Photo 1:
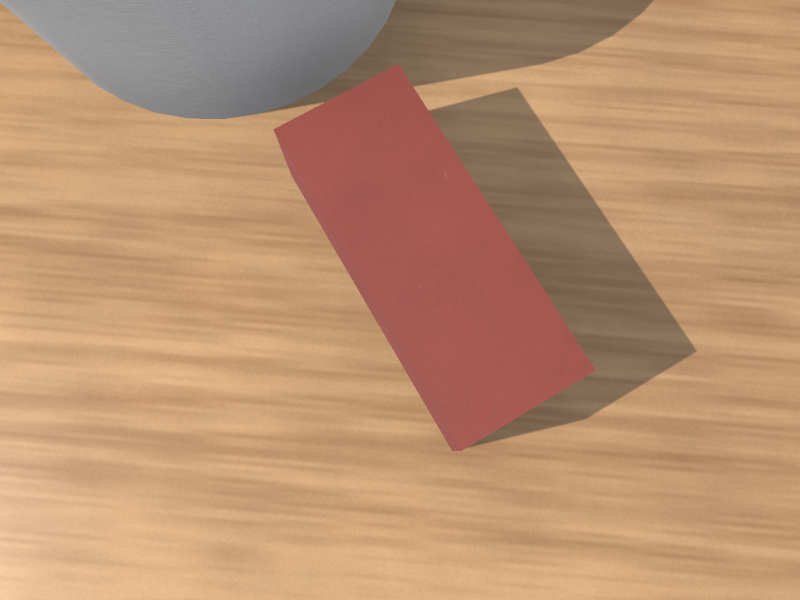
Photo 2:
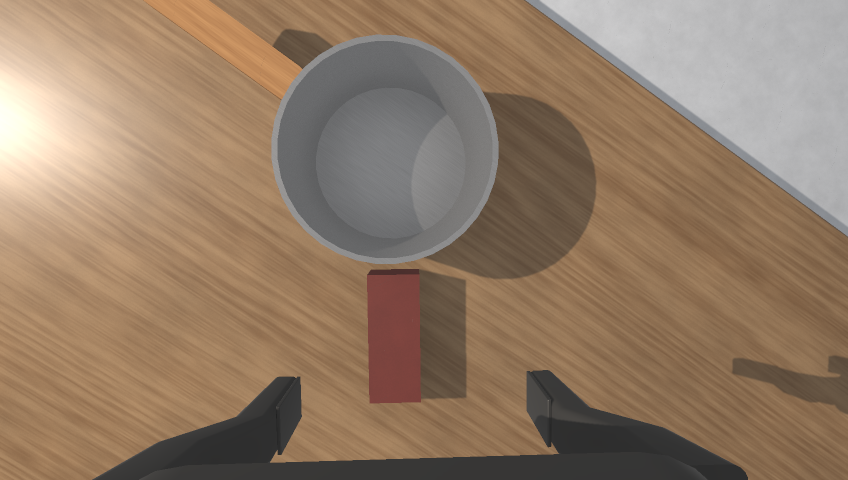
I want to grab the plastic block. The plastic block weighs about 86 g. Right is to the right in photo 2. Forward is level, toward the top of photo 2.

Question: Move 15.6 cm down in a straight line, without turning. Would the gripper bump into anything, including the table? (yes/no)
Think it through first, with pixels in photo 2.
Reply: Path of the gripper's tip: [414, 393] to [413, 289]
Height above the table: 21.1 cm to 5.5 cm
Nothing is in the way.
Answer: no
